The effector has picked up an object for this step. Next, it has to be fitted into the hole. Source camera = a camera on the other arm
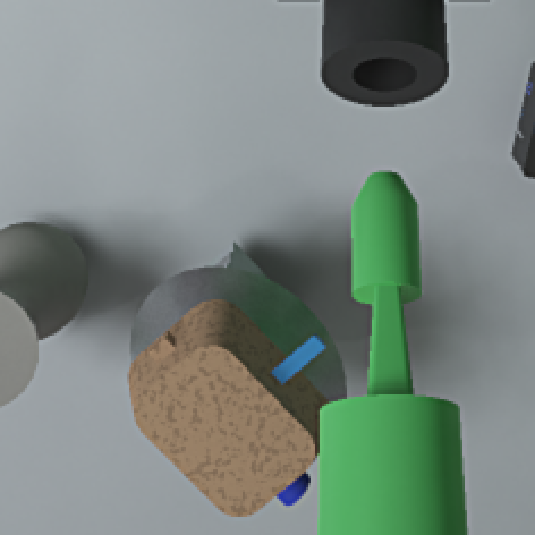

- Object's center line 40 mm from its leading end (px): (392, 510)
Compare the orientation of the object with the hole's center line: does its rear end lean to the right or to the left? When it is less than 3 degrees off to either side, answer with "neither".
neither
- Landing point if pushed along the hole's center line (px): (383, 92)
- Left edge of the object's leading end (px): (367, 178)
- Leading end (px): (384, 178)
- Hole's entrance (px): (384, 75)
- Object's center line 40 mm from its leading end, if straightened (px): (388, 510)
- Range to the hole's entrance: 12.9 cm
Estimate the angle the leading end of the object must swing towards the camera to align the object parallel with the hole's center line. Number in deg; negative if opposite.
0
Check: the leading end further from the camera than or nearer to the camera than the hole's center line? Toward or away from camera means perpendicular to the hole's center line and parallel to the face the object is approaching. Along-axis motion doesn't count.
Further
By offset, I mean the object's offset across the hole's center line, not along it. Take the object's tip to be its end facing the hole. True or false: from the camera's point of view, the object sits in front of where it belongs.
False
